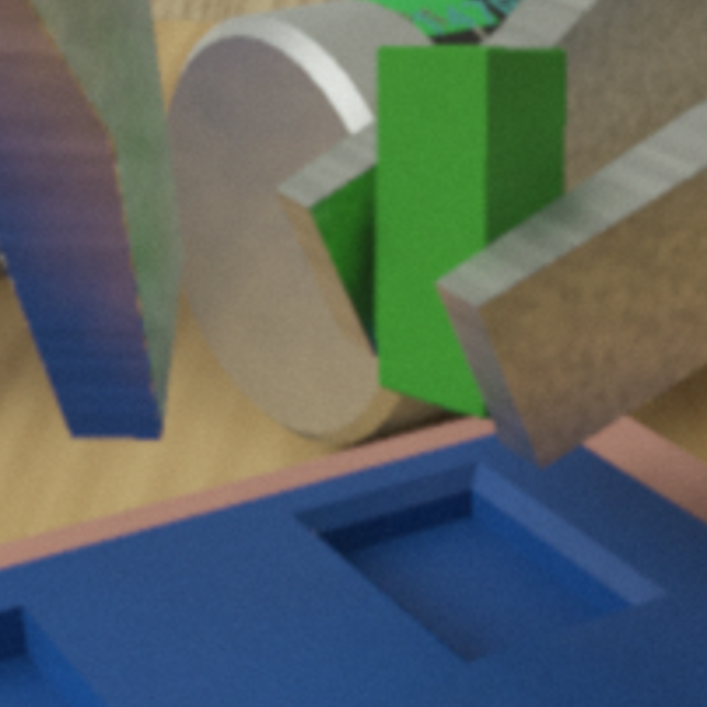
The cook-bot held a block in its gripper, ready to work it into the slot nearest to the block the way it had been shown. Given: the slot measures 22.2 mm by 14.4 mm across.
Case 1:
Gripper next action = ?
Tilt the block's top 14 degrees toward the viewer, pivoting on its tip. Then slide it straight in.
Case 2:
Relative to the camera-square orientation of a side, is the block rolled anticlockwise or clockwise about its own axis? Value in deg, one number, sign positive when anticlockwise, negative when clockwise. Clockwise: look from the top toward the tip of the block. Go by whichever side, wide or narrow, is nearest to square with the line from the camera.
33
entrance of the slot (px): [472, 552]
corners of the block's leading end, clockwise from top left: [377, 388], [451, 380], [560, 412], [483, 422]
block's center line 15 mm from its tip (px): [467, 189]
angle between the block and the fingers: 61 degrees
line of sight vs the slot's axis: 61 degrees
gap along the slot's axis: 1.21 cm
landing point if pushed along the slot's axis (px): [465, 547]
